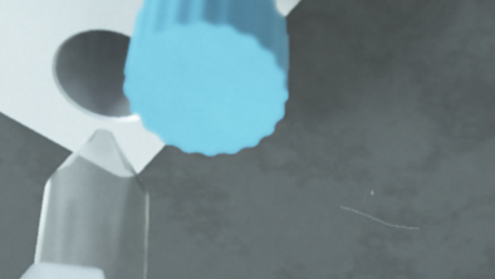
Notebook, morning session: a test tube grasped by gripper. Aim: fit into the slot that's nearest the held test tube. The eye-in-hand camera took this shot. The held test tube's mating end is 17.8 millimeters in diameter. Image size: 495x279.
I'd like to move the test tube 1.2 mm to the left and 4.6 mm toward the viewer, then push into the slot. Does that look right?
Not yet. Swing the test tube's back end 5 degrees to the left, pivoting on its tip. Then make that move, and guide it straight in.

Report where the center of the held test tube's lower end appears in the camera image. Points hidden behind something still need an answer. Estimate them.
(102, 138)

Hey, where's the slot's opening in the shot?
(109, 77)

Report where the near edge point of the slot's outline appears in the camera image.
(118, 34)

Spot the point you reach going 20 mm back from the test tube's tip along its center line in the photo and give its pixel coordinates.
(96, 215)

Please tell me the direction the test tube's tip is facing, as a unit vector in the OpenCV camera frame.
[-0.08, -0.79, 0.61]

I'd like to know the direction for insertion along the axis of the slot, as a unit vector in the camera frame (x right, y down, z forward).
[0.00, -0.78, 0.62]

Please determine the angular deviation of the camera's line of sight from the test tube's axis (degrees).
41

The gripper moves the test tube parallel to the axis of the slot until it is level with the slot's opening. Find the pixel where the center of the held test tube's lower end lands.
(111, 97)

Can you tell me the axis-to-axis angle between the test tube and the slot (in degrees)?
5
